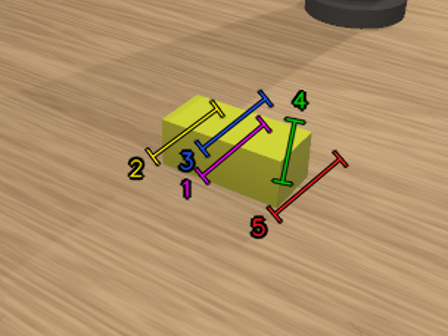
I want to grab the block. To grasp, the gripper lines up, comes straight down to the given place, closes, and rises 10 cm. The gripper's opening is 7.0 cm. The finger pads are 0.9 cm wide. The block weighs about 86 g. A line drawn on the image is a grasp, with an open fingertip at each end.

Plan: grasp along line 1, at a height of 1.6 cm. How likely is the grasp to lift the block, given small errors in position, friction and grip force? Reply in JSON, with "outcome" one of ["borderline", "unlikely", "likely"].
{"outcome": "likely"}
